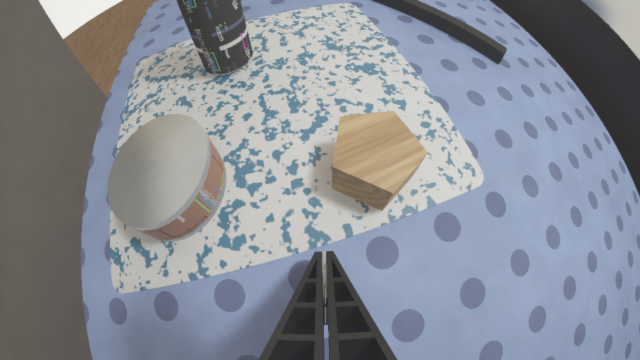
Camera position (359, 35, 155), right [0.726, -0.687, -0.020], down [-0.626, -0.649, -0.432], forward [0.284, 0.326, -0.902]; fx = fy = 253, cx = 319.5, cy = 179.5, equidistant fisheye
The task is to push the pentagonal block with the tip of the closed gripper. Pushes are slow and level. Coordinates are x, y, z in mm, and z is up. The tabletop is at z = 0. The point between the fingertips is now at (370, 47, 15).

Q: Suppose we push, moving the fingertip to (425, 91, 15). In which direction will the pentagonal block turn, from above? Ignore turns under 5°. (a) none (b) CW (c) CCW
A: b
